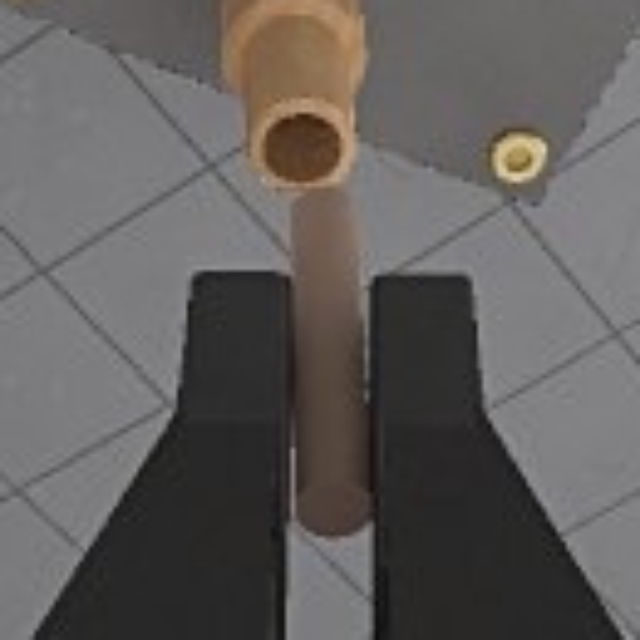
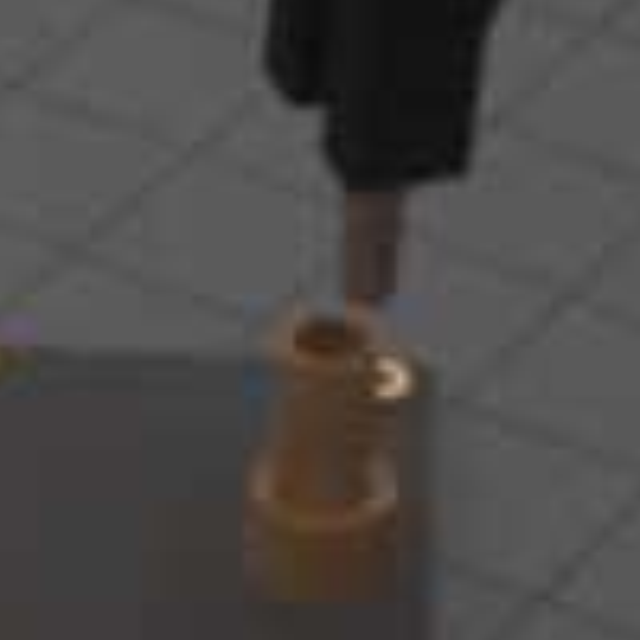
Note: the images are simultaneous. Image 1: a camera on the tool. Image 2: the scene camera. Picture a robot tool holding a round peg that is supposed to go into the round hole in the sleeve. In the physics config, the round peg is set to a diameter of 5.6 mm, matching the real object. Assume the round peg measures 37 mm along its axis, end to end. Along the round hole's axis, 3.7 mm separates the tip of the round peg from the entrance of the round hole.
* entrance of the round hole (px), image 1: (302, 149)
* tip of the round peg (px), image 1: (323, 213)
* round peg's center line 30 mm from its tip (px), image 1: (331, 444)
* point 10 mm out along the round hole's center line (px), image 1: (307, 211)
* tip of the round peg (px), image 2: (365, 287)
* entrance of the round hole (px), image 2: (329, 340)
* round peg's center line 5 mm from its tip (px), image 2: (369, 243)
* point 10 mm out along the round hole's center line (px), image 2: (333, 249)
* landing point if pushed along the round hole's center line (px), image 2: (364, 321)
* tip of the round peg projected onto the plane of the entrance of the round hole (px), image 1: (321, 190)
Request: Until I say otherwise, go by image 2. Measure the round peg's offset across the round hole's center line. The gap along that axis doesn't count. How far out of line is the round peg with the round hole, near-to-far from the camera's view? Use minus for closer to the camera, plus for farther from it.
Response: +3.3 mm
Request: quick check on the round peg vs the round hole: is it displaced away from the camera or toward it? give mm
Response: away from the camera, 3.3 mm
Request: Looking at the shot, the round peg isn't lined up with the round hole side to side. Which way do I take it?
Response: Left
